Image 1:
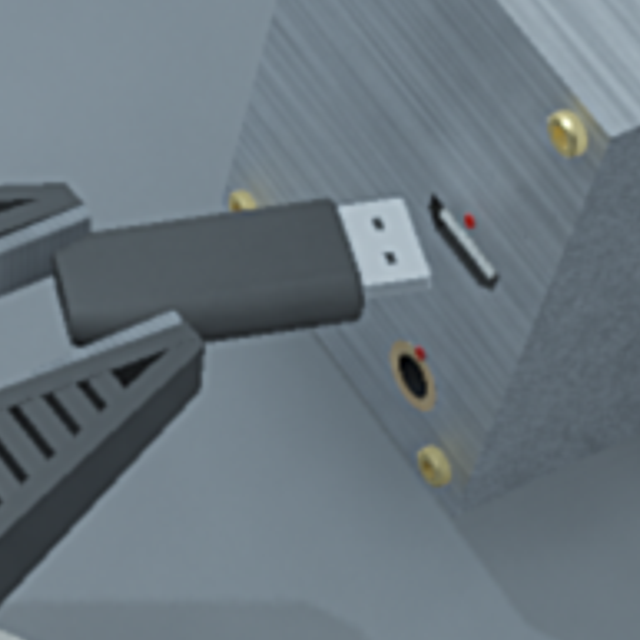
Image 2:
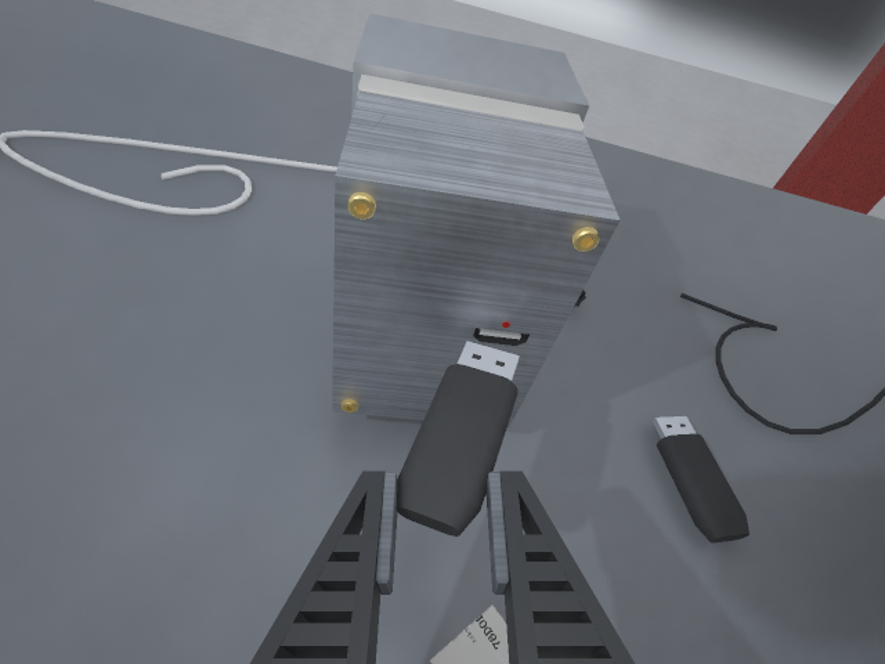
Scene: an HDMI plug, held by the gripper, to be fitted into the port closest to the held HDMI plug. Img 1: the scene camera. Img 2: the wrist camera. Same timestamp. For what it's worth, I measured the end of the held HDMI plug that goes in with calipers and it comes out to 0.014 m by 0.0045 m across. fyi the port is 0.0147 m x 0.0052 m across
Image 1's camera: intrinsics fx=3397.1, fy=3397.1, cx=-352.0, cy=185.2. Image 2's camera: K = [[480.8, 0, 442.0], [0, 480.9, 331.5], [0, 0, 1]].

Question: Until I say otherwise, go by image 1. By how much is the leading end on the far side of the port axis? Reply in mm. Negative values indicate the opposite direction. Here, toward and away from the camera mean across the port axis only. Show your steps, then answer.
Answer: Image 1: leading end at (416, 248), port at (461, 245)
Image 2: leading end at (492, 352), port at (500, 337)
Let g be the gap along the axis, d the offset away from image 1's camera, and s the offset downward in image 1
s ≈ -1.9 mm
In image 1 it looks 5.3 mm out along the axis: 0.88 g + 0.48 d = 5.3
In image 2 it looks -2.4 mm across the axis (right is positive): -0.72 d + 0.7 s = -2.4
Solving: g = 5.2 mm, d = 1.5 mm
=> +1.5

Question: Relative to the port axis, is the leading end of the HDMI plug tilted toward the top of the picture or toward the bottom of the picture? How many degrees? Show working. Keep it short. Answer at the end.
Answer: Leading end at (416, 248)
30 mm back along its center line: (184, 281)
If it were straight, that would be at (217, 331)
The difference has a component of 59.8 px toward the top of the picture
At about 7.93 px/mm, that's 59.8 / 7.93 = 7.5 mm
Its back end leans asin(7.5 / 30) = 14° that way, so its leading end points toward the bottom of the picture
=> Down, 14°

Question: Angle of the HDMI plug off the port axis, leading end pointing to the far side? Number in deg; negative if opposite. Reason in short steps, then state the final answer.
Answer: If it were straight, the HDMI plug would be seen about 62° from end-on
It's seen about 77° from end-on
Its back end leans 77 - 62 = 15° to the far side, so its leading end points to the near side
=> -15

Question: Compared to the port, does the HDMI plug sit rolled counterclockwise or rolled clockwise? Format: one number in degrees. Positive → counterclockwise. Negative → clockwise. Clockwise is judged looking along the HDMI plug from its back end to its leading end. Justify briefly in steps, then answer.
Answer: Across its leading end, its midline runs from (401, 210) to (431, 287)
Matched to the port, that would run from (402, 204) to (430, 293)
So it's rolled about 10° counterclockwise
=> +10
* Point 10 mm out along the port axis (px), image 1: (396, 273)
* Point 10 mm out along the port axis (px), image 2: (503, 367)
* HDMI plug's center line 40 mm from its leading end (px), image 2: (437, 495)
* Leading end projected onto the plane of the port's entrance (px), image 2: (491, 337)
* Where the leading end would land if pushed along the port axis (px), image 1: (449, 234)
